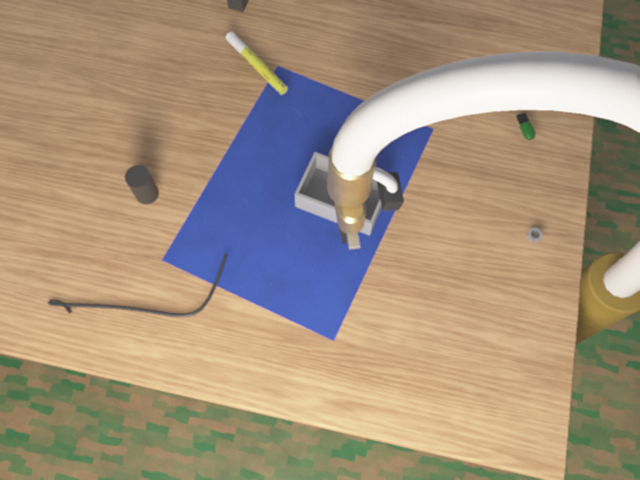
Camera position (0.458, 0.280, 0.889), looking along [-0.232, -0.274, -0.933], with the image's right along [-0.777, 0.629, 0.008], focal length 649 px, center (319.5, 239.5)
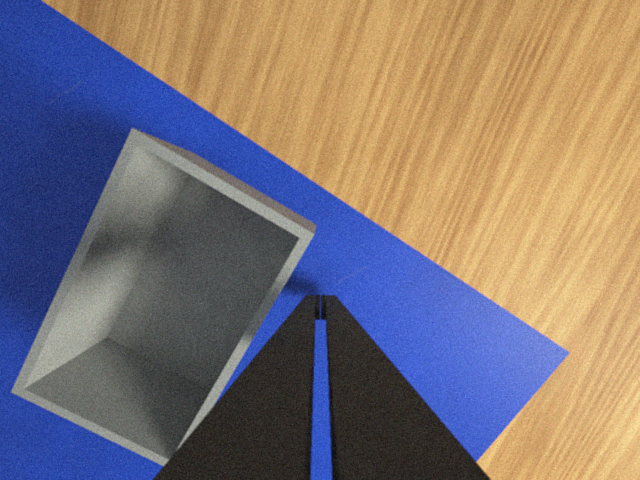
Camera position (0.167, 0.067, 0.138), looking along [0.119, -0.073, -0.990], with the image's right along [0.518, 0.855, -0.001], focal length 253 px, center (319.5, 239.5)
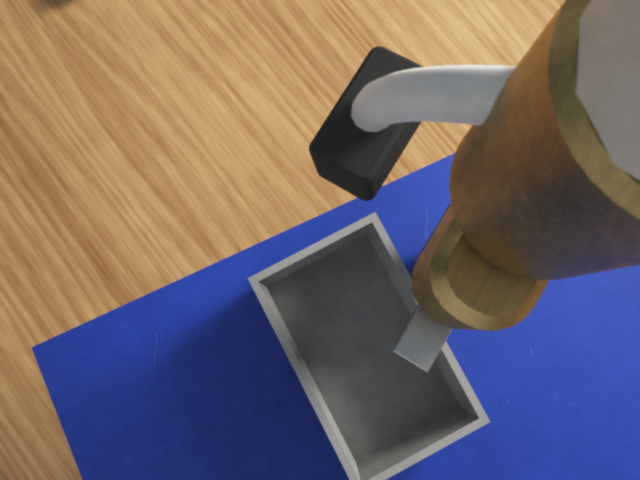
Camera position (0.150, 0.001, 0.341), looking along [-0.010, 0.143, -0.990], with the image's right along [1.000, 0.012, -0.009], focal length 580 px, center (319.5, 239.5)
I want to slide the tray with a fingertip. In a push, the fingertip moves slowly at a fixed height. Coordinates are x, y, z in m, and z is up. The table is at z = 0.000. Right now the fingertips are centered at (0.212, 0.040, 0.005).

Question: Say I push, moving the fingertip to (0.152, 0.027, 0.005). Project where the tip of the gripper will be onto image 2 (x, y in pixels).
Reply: (240, 218)

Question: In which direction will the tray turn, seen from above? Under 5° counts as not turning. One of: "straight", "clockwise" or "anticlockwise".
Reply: anticlockwise

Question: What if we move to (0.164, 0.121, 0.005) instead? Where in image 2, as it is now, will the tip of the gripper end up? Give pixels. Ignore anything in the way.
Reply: (408, 143)
